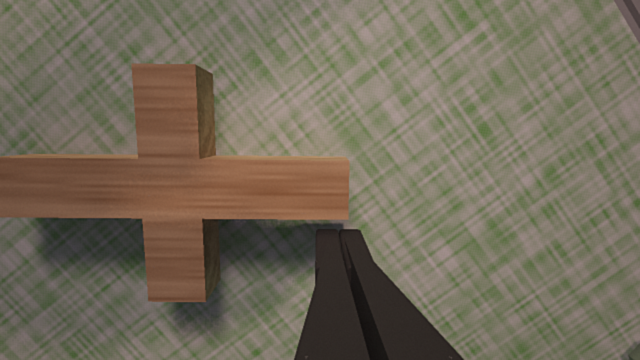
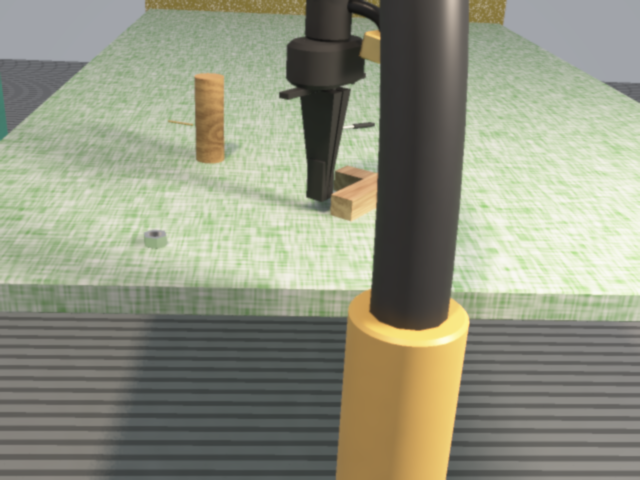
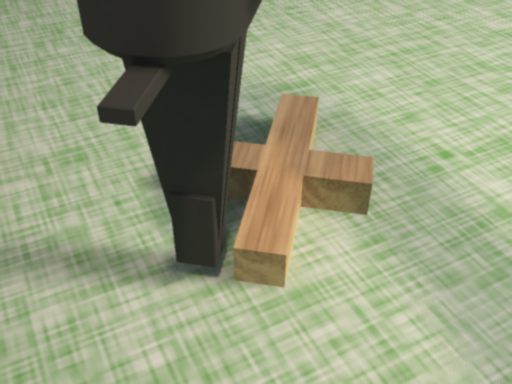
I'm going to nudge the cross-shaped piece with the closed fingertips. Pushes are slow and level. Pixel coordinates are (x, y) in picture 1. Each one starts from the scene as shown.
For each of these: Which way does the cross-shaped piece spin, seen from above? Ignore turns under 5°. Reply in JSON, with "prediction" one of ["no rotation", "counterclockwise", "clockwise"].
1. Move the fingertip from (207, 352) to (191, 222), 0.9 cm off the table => {"prediction": "no rotation"}
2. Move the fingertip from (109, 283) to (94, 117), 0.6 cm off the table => {"prediction": "clockwise"}
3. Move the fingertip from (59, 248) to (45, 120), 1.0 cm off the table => {"prediction": "clockwise"}
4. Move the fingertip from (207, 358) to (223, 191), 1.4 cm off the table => {"prediction": "counterclockwise"}
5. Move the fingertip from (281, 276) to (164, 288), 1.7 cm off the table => {"prediction": "clockwise"}
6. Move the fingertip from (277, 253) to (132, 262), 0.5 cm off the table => {"prediction": "clockwise"}
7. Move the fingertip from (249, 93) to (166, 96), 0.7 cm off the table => {"prediction": "counterclockwise"}
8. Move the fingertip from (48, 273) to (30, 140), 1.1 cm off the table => {"prediction": "clockwise"}
